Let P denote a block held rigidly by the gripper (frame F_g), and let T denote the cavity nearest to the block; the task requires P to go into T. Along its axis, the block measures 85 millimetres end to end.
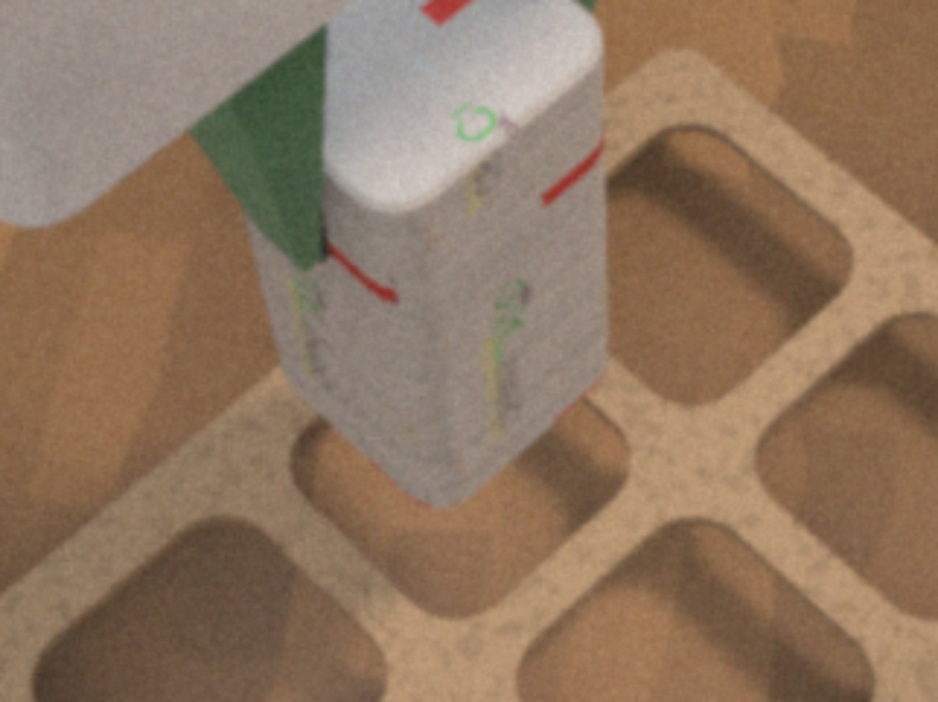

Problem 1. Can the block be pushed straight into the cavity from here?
Yes. It's lined up and straight, so guide it straight in.
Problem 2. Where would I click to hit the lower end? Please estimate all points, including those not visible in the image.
[445, 361]
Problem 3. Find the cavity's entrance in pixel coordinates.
[460, 460]
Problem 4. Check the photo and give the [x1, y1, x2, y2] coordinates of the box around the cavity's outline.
[264, 289, 657, 644]
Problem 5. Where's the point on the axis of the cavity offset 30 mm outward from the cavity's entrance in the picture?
[449, 374]
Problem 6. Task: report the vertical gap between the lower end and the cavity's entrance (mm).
36.8
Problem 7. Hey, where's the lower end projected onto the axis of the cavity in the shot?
[446, 353]
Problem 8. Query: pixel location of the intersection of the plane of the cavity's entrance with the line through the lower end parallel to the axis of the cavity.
[458, 467]
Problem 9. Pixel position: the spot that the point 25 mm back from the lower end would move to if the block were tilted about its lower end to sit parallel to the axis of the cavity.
[434, 279]
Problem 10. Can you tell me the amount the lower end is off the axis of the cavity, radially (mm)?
1.4
